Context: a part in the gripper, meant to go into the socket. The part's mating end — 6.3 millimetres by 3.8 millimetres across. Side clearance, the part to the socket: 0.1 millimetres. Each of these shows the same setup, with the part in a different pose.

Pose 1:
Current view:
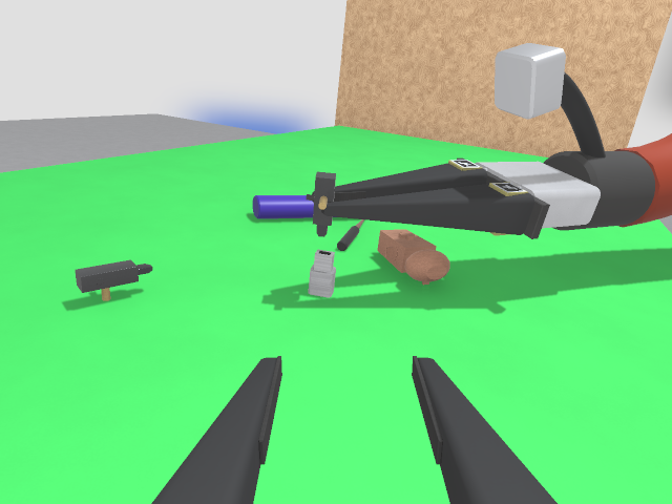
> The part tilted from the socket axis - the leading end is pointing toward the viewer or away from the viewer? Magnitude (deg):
away, 8 degrees
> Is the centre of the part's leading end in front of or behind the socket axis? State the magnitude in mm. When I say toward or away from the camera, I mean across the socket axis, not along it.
in front, 1.4 mm
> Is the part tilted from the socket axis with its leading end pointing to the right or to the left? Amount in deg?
right, 1 degree
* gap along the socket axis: 11.2 mm

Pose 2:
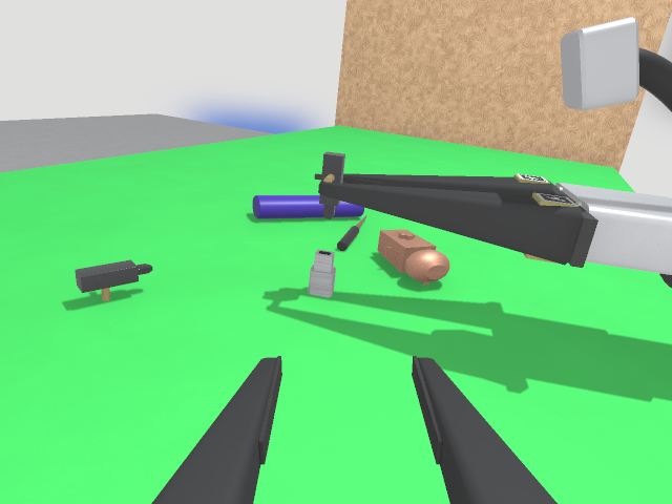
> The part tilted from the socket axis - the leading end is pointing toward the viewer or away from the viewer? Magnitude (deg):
0 degrees
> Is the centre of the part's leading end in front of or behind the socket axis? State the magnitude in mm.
0.0 mm
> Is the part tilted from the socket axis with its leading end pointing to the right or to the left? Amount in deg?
0 degrees
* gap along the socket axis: 22.0 mm

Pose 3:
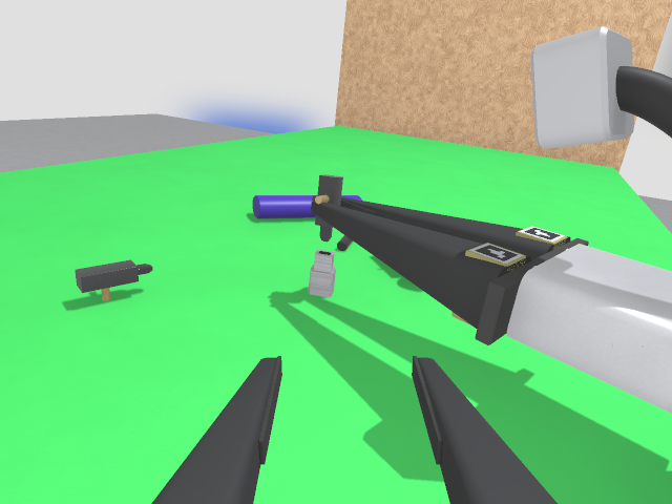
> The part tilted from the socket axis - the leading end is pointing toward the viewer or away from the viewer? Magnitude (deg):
toward, 7 degrees
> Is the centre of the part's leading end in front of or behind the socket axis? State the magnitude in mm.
in front, 6.2 mm
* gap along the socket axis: 10.0 mm

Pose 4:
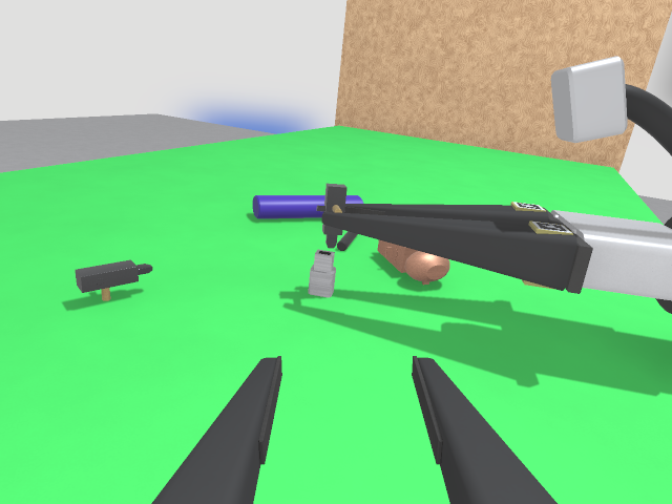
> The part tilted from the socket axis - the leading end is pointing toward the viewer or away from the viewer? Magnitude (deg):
toward, 3 degrees
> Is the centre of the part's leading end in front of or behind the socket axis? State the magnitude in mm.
in front, 0.9 mm
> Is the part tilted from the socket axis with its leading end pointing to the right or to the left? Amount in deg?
right, 1 degree
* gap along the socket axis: 4.1 mm

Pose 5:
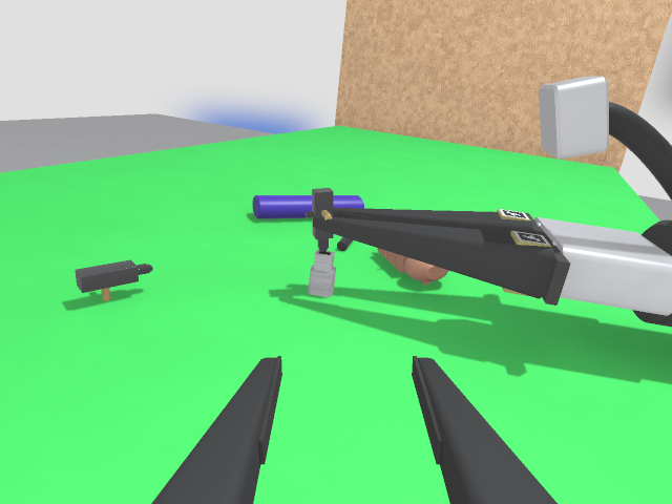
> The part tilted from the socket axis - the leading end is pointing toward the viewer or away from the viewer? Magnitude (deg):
away, 1 degree
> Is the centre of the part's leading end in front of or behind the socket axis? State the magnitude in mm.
behind, 2.2 mm
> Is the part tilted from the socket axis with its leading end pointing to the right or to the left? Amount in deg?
right, 6 degrees
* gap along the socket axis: 0.3 mm

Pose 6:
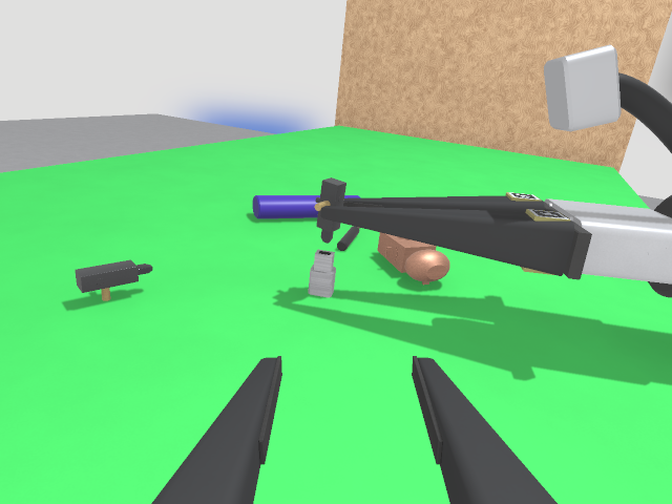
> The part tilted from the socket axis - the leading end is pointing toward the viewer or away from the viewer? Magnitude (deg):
away, 4 degrees
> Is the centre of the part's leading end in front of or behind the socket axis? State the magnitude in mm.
0.0 mm
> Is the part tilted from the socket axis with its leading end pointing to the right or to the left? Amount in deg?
left, 2 degrees
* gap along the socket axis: 7.1 mm

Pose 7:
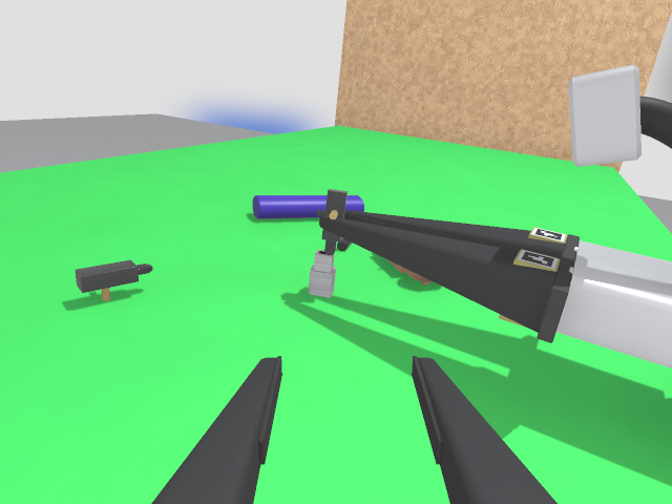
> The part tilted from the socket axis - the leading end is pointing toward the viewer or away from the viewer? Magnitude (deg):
toward, 7 degrees
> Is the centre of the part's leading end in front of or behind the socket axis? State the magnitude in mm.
in front, 6.5 mm
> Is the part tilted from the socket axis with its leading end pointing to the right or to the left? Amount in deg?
left, 2 degrees
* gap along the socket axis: 1.8 mm

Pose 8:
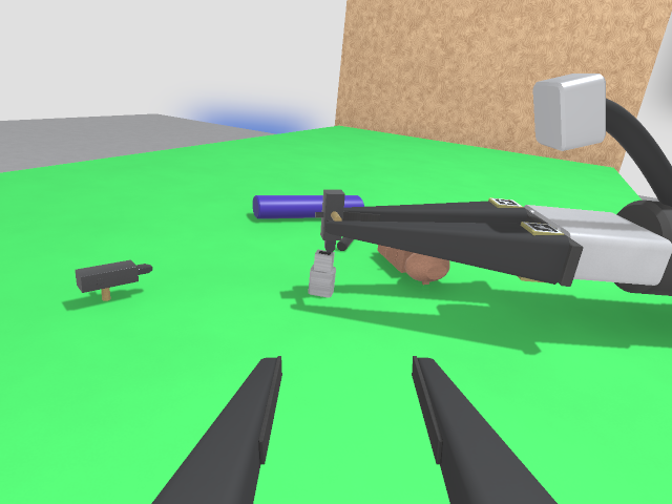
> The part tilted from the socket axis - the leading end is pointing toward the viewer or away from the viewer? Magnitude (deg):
away, 2 degrees
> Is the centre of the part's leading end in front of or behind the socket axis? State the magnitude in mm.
behind, 1.9 mm
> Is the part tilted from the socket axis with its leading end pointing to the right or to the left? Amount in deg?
right, 1 degree
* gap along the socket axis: 0.2 mm
